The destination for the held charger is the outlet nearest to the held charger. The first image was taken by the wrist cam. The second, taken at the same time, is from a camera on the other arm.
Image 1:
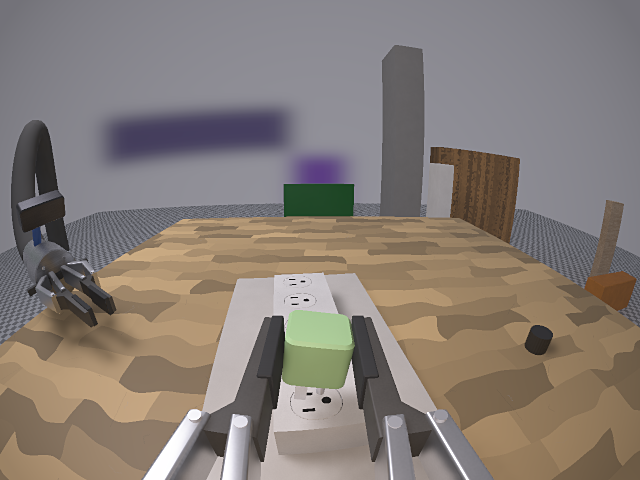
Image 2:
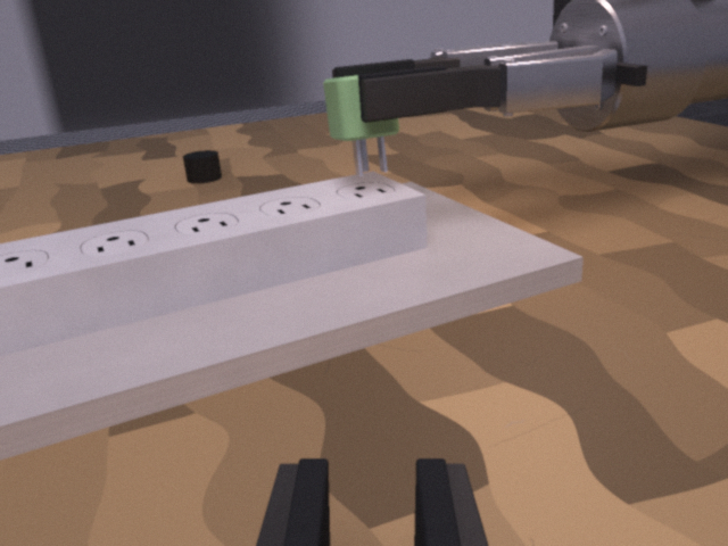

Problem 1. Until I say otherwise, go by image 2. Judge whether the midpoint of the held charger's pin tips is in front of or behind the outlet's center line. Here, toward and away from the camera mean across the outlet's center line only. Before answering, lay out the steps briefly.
Image 2: tip at (368, 172), outlet at (365, 190)
Image 1: tip at (309, 391), outlet at (316, 401)
Let g be the gap along the axis, d the offset away from image 2's camera, and s the offset to the right in image 2
s ≈ 2.2 mm
In image 2 it looks 8.8 mm out along the axis: 0.96 g + 0.28 d = 8.8
In image 1 it looks -3.9 mm across the axis (right is positive): 0.95 d - 0.31 s = -3.9
Solving: g = 10.2 mm, d = -3.4 mm
=> in front

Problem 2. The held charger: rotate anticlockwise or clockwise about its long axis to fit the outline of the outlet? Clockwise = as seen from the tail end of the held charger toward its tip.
anticlockwise

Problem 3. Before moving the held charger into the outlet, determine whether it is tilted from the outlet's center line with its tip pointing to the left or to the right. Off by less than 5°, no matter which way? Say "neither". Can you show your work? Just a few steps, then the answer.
Tip at (368, 172)
30 mm back along its center line: (361, 110)
If it were straight, that would be at (364, 111)
The difference has a component of 2.8 px to the left
At about 2.09 px/mm, that's 2.8 / 2.09 = 1.3 mm
Its tail end leans asin(1.3 / 30) = 2° that way, so its tip points to the right
=> neither

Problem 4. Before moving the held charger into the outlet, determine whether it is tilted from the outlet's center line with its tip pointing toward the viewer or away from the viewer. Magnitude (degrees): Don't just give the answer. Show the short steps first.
If it were straight, the held charger would be seen about 75° from end-on
It's seen about 82° from end-on
Its tail end leans 82 - 75 = 7° away from the viewer, so its tip points toward the viewer
=> 7° toward

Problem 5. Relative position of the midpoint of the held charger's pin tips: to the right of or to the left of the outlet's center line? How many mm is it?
2.2 mm right
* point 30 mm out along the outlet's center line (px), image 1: (316, 365)
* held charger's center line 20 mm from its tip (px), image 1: (313, 366)
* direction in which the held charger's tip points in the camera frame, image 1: [-0.13, 0.95, 0.30]
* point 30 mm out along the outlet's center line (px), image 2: (361, 131)
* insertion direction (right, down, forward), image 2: [0.07, 0.92, 0.40]
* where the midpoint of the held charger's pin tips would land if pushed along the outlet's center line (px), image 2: (369, 192)
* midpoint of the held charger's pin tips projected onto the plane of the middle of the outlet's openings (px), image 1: (309, 402)
